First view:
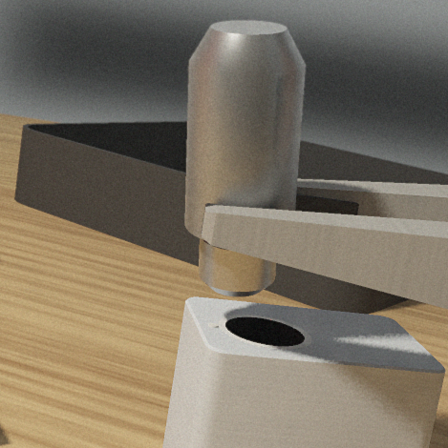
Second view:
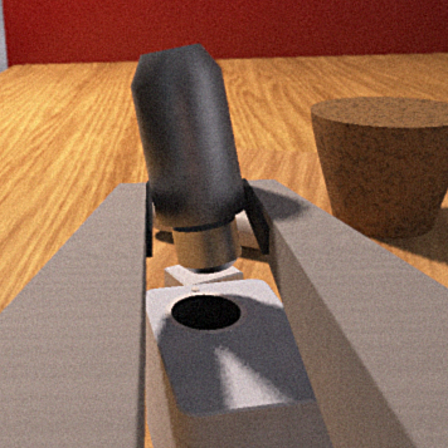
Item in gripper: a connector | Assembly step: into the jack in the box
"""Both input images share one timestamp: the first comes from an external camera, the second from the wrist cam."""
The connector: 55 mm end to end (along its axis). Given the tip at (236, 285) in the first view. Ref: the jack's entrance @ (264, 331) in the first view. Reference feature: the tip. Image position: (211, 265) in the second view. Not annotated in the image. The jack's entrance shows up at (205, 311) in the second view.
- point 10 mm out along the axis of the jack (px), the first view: (272, 287)
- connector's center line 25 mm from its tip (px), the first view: (241, 175)
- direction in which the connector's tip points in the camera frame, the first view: [-0.01, 0.93, 0.36]
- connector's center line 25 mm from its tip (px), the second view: (193, 170)
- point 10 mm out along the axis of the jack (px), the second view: (205, 274)
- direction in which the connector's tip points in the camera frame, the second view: [0.19, 0.98, 0.11]
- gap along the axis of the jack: 8.6 mm
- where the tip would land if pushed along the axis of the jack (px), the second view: (211, 296)
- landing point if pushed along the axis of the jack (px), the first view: (229, 322)

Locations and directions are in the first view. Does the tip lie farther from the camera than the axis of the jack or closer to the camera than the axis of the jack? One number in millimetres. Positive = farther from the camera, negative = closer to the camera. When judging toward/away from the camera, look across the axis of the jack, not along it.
+1.3

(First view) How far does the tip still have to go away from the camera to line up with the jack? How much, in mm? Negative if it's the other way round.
-1.3

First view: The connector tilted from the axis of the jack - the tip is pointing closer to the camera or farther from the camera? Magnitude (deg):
10° farther

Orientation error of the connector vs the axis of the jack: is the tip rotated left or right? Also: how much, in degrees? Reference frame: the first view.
6° right

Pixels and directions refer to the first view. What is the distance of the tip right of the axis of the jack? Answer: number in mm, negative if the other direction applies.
-7.6

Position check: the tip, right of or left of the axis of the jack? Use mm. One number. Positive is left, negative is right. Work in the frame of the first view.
+7.6
